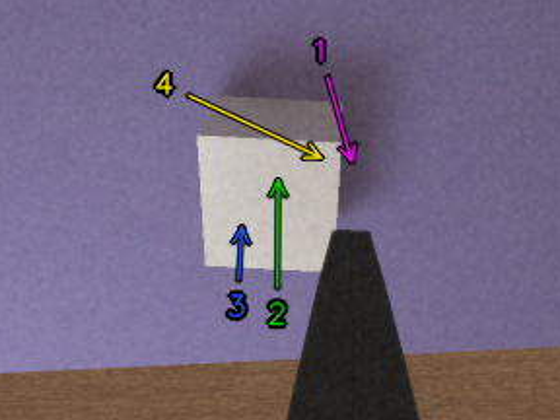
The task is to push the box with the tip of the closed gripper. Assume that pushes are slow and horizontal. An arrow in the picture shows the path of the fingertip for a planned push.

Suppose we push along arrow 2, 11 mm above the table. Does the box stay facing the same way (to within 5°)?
Yes.
